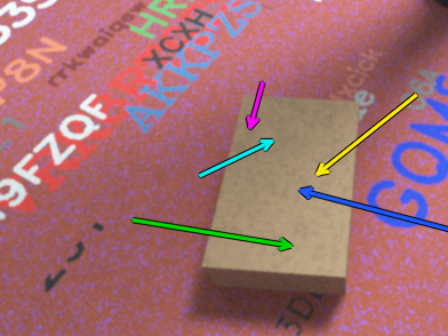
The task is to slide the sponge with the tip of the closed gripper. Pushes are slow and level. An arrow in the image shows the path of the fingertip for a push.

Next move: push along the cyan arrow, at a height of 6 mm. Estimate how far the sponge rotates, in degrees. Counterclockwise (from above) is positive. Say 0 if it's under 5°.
-26
